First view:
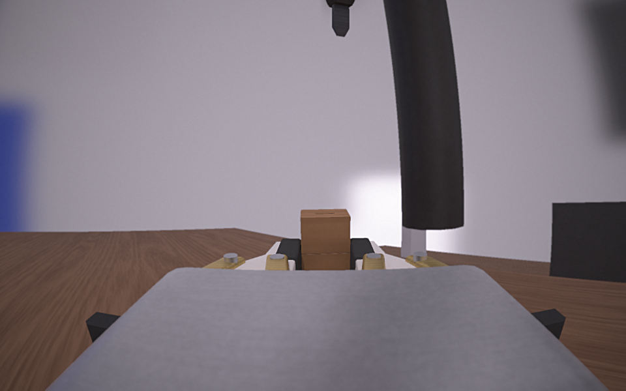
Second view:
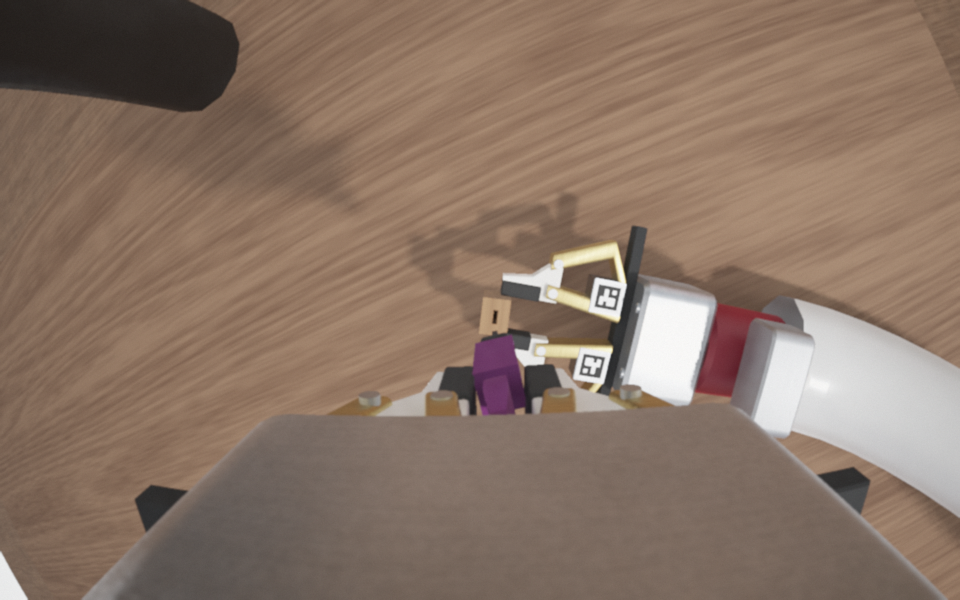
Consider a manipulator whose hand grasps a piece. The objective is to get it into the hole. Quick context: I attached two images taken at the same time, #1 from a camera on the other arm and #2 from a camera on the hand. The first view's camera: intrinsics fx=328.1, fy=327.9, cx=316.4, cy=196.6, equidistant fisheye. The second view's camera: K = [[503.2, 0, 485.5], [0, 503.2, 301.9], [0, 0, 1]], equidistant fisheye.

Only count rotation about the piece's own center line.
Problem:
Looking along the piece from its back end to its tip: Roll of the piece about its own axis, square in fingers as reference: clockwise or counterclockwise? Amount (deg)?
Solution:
Counterclockwise, 11.8 deg
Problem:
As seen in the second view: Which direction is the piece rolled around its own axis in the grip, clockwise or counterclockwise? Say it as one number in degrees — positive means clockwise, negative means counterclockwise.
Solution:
-11.8
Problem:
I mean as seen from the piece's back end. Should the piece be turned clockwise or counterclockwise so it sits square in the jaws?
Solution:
Clockwise
